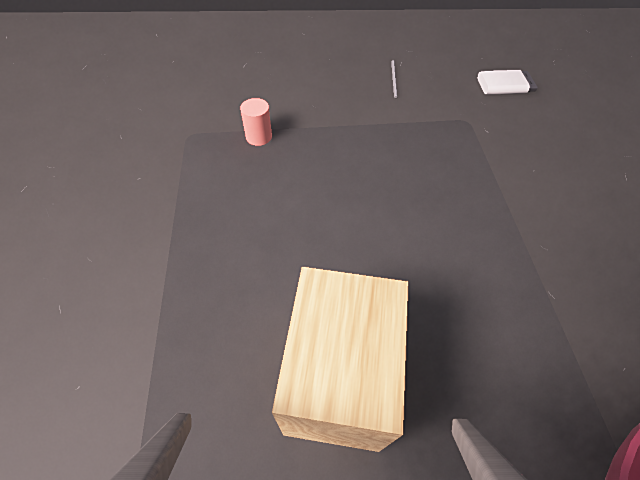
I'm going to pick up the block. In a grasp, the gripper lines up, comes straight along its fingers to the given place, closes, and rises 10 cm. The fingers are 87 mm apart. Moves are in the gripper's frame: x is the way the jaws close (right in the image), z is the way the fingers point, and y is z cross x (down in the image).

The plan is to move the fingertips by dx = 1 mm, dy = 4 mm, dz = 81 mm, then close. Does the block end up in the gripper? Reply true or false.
true

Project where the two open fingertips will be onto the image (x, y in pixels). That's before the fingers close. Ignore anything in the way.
[242, 328] and [403, 331]

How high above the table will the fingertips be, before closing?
33 mm
